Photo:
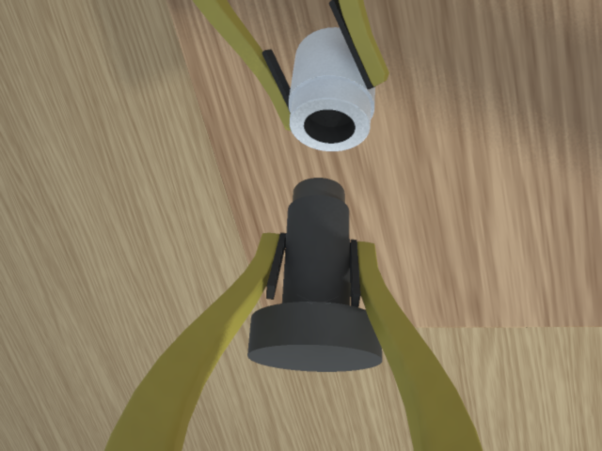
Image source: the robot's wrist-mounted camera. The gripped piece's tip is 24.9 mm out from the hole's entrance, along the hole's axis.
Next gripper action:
Swing the gripped piece's back end 3.5° to the left, pivoting on its tip. Shift the gripped piece 1.7 mm to the right and 9.4 mm toward the viewer. Then slide it straight in.
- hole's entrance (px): [329, 127]
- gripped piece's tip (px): [318, 191]
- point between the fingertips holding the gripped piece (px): [318, 241]
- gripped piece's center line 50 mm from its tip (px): [315, 314]
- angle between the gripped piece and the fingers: 35.5°
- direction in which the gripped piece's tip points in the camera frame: [0.04, -0.88, 0.47]
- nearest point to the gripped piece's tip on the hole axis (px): [324, 178]
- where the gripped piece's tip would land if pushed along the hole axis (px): [323, 141]
